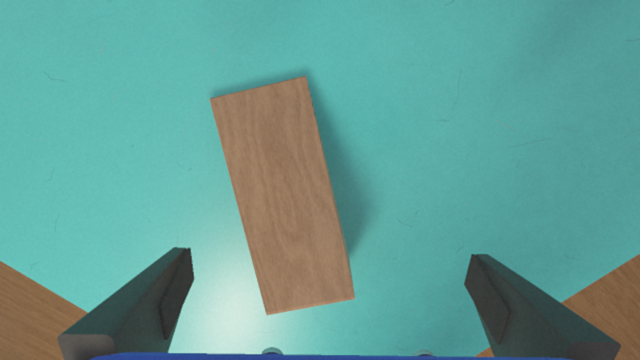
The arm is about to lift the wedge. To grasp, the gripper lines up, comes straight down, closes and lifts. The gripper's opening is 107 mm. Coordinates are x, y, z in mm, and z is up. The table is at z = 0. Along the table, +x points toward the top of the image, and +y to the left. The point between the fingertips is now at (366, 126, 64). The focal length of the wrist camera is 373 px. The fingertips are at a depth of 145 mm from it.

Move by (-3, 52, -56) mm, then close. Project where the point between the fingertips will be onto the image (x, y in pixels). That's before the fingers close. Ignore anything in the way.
(228, 204)

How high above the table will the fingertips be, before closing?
8 mm

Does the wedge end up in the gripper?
No
